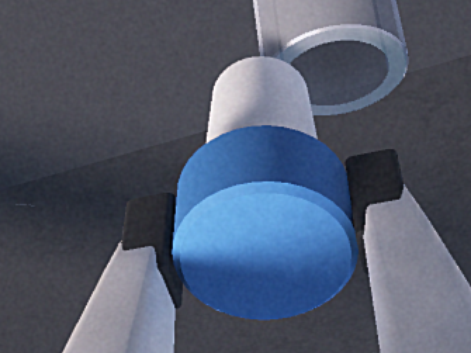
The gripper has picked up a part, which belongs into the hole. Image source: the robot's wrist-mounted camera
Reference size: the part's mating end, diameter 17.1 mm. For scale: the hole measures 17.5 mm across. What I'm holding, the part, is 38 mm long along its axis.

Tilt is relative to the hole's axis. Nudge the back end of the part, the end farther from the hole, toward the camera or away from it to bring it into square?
Away from it

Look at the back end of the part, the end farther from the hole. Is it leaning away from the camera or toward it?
Toward it

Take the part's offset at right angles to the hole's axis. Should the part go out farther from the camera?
Yes

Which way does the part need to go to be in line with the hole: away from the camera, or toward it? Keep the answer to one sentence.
It needs to go away from the camera.

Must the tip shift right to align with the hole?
Yes

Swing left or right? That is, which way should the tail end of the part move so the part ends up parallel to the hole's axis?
Right
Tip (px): [260, 98]
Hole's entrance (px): [336, 74]
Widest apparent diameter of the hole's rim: 107 px
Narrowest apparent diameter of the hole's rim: 63 px
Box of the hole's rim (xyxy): [284, 40, 388, 105]
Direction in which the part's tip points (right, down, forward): [0.00, -0.64, 0.77]
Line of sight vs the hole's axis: 54°
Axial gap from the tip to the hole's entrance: 5.9 mm
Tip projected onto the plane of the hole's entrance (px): [256, 68]
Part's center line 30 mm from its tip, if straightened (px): [281, 268]
